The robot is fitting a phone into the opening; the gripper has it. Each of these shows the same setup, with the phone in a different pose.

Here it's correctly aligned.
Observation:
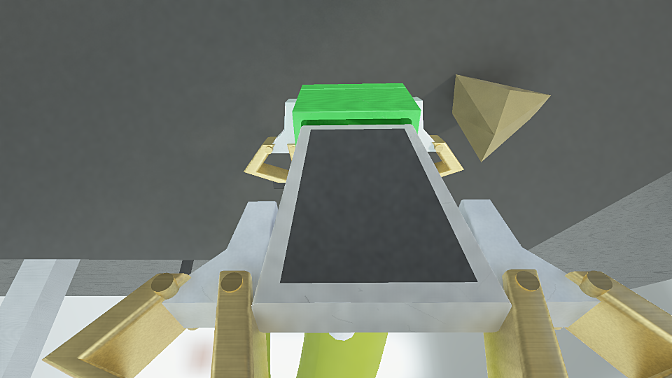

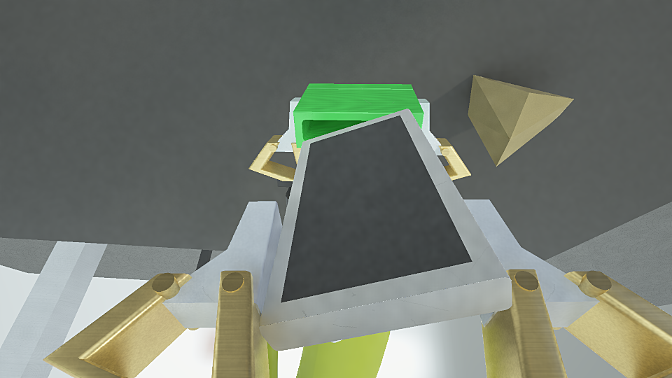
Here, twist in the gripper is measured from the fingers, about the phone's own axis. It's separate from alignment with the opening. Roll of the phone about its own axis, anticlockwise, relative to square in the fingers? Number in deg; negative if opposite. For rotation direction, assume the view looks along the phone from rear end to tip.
18

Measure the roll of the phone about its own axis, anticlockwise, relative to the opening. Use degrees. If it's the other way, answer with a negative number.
18

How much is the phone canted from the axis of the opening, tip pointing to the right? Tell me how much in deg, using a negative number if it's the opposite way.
-4

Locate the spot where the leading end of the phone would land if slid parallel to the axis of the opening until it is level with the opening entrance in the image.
(356, 131)

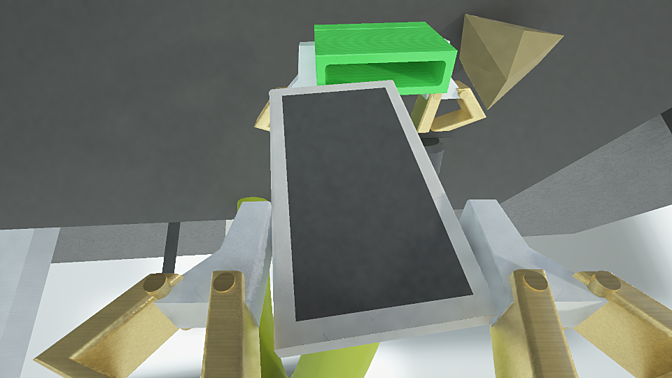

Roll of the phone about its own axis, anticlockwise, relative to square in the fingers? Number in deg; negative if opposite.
-1

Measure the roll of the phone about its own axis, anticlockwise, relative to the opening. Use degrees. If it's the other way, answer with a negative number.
0

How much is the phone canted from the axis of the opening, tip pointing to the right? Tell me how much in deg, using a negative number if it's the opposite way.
-1

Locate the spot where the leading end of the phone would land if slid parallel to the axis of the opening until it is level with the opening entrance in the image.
(331, 85)

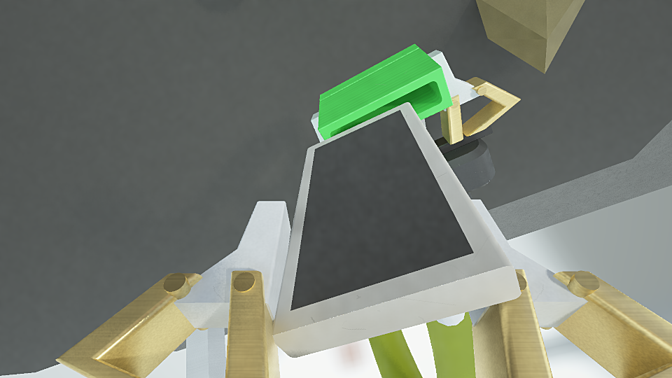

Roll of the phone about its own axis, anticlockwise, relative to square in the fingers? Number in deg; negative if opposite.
26

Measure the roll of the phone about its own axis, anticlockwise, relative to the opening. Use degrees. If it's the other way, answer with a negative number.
-1

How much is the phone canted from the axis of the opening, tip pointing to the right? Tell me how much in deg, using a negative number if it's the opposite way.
1

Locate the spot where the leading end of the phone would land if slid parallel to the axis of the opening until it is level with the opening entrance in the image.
(359, 131)

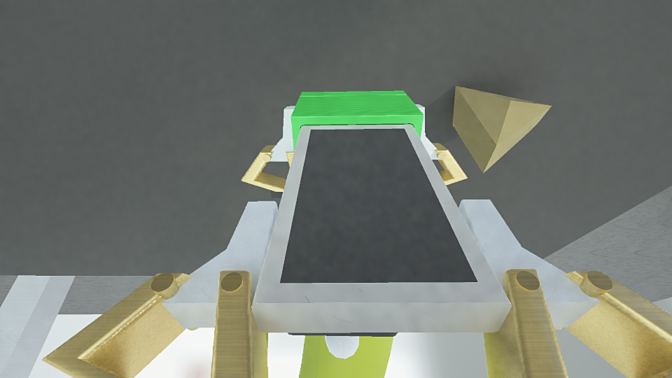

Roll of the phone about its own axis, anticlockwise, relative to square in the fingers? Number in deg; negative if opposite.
0

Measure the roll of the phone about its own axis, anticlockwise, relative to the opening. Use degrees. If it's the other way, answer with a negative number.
0

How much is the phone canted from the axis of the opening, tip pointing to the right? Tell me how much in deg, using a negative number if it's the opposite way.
1

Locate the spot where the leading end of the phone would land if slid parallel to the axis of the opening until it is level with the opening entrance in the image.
(356, 135)

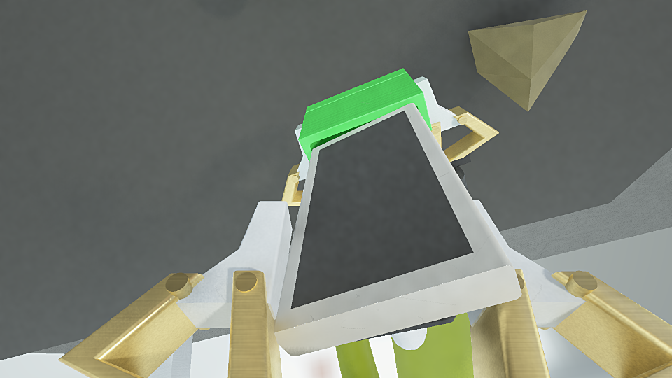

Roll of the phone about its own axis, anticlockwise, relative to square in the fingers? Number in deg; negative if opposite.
26

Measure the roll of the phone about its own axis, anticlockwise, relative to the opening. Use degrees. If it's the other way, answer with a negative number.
5

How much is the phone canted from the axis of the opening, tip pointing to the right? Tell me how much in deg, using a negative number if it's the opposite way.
1

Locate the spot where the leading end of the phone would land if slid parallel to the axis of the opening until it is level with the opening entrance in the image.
(364, 135)
